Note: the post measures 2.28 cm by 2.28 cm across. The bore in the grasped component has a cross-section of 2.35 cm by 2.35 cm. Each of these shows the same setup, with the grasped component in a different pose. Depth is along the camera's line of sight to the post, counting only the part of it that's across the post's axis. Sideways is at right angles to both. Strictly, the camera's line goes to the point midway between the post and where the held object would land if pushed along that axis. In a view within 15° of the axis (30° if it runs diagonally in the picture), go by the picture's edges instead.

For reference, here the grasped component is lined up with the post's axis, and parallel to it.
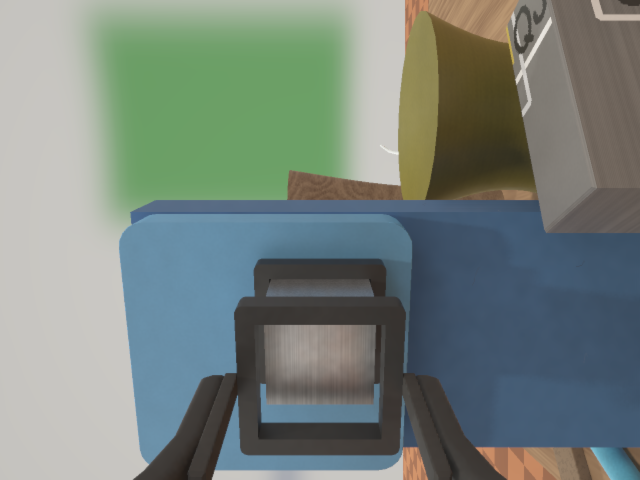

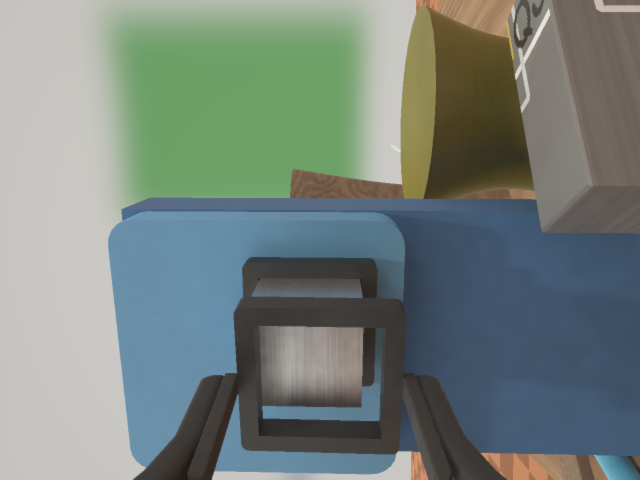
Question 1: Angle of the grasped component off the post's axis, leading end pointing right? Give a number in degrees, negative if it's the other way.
0

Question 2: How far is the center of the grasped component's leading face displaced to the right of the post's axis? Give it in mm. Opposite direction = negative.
+3.1

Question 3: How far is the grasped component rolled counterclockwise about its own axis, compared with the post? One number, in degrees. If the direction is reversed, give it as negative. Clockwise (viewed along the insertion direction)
0

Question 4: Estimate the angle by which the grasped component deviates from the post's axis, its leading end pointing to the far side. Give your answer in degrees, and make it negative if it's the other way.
-3

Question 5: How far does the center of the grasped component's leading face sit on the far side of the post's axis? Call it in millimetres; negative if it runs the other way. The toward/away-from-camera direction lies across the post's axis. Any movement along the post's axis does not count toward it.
+0.4
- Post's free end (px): (306,356)

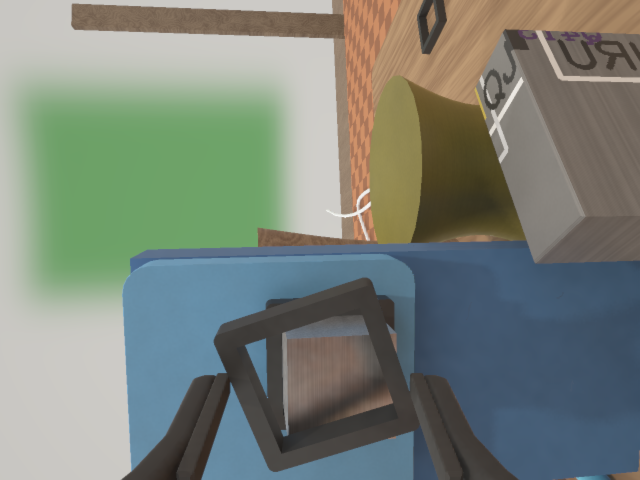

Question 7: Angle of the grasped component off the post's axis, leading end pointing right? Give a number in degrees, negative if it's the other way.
+10

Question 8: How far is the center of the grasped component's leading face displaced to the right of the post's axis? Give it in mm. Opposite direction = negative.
-2.9

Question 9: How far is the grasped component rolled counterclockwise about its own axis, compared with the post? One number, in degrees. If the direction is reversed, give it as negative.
+19

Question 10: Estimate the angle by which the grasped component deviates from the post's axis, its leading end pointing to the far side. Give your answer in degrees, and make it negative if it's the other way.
-5

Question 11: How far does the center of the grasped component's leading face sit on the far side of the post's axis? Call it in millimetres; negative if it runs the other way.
-7.7
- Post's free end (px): (342,389)

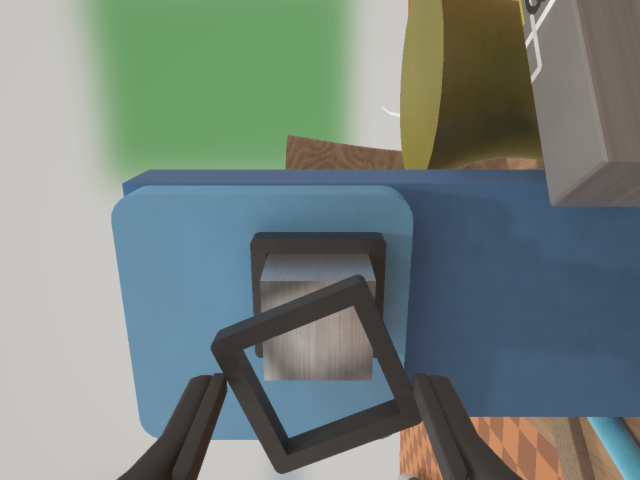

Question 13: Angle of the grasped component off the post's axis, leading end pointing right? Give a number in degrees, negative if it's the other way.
0

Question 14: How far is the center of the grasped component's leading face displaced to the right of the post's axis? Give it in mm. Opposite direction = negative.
+0.2

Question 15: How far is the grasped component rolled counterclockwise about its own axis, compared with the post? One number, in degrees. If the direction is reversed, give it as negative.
+23

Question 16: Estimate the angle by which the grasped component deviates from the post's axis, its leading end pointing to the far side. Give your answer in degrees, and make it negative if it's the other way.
+4

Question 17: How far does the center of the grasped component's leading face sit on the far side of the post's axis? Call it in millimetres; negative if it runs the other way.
+4.8
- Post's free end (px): (318,332)

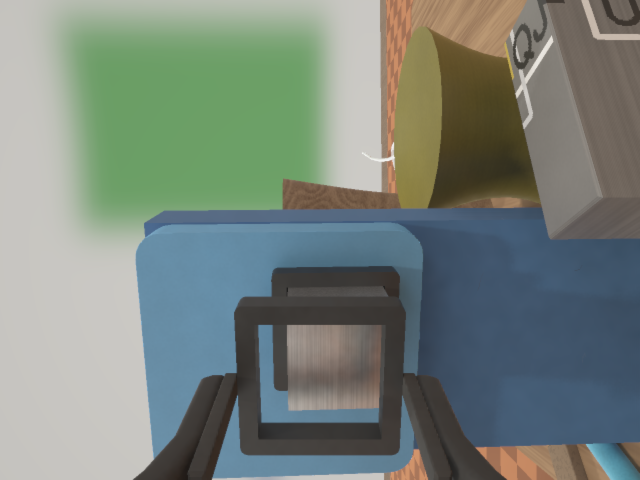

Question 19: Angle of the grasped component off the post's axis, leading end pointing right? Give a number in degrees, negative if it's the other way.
+3

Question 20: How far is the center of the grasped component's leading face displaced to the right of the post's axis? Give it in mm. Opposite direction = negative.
-4.5

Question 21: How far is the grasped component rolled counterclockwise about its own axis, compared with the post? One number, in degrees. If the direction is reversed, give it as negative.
0

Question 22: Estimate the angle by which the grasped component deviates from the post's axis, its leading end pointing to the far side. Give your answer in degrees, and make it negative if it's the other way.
0

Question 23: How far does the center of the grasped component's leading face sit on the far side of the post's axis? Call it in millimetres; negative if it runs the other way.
-3.1
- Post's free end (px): (341,361)

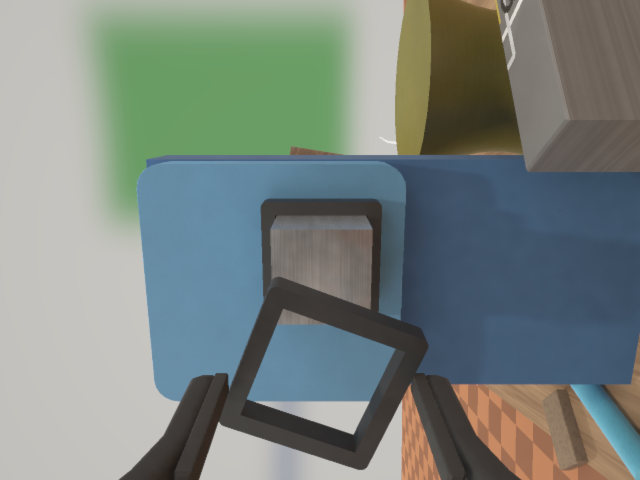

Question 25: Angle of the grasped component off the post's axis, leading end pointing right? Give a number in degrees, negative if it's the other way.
0

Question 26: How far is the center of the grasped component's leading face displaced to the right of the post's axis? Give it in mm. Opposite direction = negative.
-0.2

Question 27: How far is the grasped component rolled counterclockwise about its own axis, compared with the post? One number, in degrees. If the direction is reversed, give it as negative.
-21

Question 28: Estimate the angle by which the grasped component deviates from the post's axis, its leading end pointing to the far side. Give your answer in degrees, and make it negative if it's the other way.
-3

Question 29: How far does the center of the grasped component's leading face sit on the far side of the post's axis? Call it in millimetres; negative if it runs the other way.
+12.1
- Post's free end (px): (321,278)

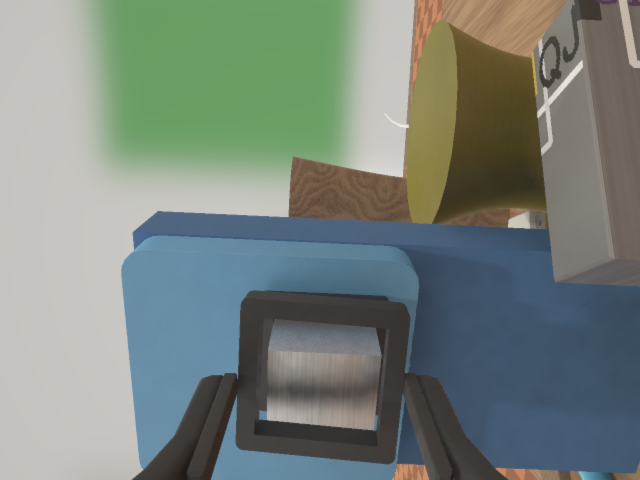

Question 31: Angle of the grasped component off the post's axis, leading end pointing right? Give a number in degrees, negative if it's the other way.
+3

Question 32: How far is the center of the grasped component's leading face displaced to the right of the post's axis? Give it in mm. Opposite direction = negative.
-0.2

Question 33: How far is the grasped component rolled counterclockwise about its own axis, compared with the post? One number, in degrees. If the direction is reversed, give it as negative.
-1

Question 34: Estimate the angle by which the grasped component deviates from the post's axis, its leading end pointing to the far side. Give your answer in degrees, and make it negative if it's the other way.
+8

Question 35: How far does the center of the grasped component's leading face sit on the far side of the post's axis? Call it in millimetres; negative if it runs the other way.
-9.5
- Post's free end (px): (321,400)

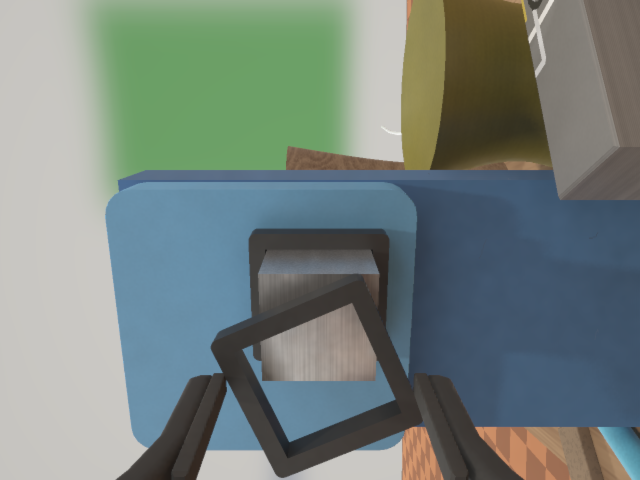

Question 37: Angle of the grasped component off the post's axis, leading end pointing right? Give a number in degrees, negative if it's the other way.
0

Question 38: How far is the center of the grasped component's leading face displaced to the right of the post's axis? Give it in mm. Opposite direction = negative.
+0.1

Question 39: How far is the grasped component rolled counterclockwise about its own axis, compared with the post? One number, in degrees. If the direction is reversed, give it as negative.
+24

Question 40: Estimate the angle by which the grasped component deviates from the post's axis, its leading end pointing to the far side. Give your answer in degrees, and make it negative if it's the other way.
+5

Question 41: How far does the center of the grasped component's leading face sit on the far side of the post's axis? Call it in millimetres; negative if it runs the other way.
+7.9
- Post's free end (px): (318,329)
